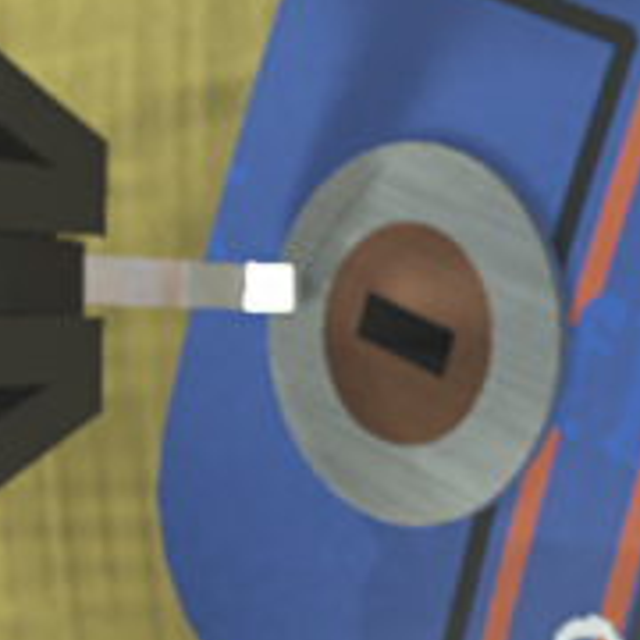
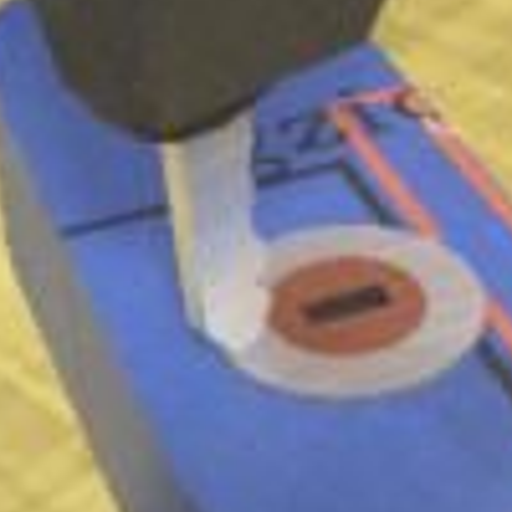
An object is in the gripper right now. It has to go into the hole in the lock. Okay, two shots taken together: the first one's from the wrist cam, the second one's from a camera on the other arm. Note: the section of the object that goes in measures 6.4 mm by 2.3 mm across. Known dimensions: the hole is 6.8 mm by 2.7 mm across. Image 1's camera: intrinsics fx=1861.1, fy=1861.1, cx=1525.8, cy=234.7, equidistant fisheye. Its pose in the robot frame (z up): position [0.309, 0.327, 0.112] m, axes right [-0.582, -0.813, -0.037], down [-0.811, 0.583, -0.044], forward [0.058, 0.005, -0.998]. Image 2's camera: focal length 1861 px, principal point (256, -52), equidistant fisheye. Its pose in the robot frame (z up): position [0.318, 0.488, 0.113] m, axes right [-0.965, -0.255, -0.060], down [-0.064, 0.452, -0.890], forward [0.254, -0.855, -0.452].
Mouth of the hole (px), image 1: (405, 334)
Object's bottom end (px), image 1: (288, 289)
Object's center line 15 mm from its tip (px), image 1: (103, 280)
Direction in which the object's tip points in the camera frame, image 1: [0.08, 0.05, 1.00]
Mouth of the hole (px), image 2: (346, 305)
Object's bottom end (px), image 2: (236, 339)
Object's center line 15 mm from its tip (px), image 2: (214, 175)
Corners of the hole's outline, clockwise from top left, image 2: (297, 306), (380, 283), (394, 303), (311, 327)
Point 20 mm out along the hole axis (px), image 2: (336, 79)
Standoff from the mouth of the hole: 0.2 mm
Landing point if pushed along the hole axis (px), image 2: (236, 342)
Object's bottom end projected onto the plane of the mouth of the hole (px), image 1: (290, 289)
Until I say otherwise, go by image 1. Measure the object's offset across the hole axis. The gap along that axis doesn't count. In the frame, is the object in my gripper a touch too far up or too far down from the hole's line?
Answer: up
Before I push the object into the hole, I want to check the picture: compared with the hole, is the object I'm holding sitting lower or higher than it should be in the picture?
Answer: higher
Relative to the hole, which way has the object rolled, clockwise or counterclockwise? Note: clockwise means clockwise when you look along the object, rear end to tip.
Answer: Counterclockwise
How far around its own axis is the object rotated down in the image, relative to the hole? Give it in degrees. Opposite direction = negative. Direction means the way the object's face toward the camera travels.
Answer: -19
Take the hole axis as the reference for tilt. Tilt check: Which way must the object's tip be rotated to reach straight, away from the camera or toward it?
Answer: The tip must be rotated 2° away from the camera.
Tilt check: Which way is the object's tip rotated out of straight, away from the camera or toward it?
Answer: The tip is rotated 2° toward the camera.
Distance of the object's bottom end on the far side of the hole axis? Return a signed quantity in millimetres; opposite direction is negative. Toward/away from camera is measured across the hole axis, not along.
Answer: 8.7
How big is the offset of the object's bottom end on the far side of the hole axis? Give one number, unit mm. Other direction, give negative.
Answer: 8.7
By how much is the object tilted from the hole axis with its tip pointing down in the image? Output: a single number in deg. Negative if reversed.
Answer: 0
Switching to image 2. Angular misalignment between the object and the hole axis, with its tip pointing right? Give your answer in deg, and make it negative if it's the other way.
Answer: 2
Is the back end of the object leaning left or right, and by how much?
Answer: Left, 2°
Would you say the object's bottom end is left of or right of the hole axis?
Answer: Left
